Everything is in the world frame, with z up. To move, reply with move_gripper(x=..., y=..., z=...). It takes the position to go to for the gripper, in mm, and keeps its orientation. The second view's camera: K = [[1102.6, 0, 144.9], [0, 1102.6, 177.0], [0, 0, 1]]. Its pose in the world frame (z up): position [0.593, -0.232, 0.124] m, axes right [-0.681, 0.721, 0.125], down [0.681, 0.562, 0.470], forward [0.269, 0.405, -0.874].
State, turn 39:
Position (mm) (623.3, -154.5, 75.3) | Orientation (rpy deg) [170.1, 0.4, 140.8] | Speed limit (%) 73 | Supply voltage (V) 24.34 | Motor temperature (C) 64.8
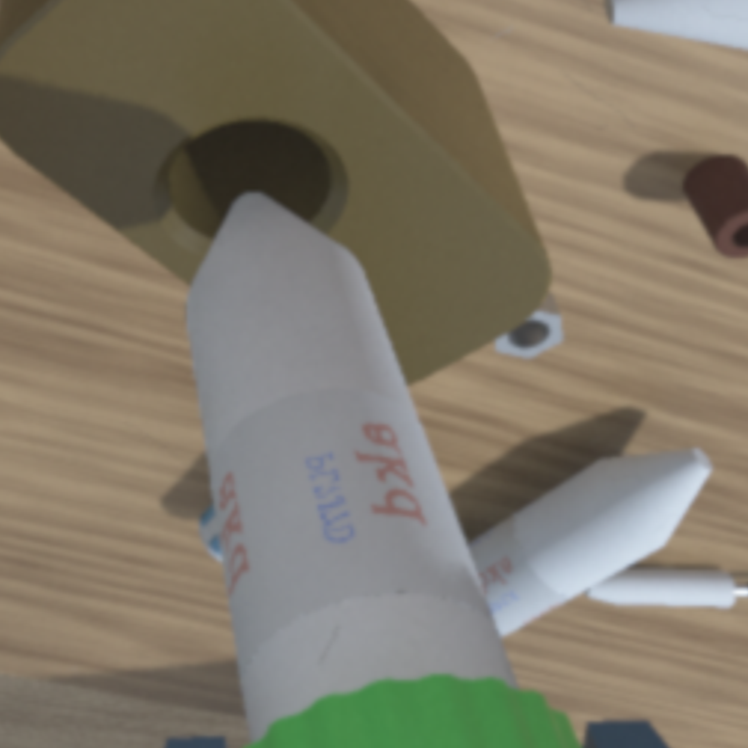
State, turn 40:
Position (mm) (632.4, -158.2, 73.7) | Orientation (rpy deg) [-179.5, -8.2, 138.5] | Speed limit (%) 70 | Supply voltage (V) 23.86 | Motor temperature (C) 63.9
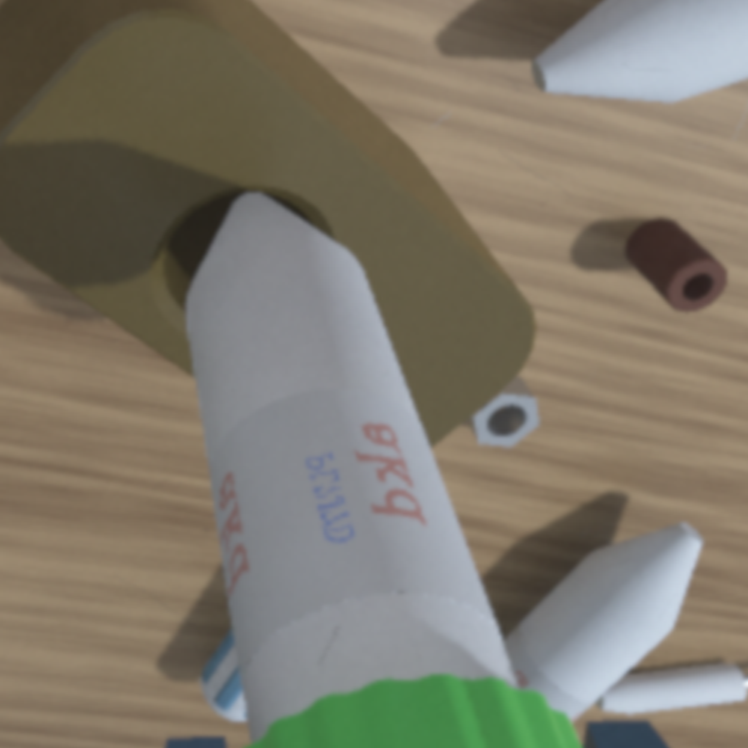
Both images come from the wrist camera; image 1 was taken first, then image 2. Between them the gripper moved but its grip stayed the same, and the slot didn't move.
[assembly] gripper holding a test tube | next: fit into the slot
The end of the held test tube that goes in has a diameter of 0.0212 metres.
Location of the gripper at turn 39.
(623.3, -154.5, 75.3)
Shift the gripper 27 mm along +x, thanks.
move_gripper(x=659.4, y=-158.2, z=73.7)
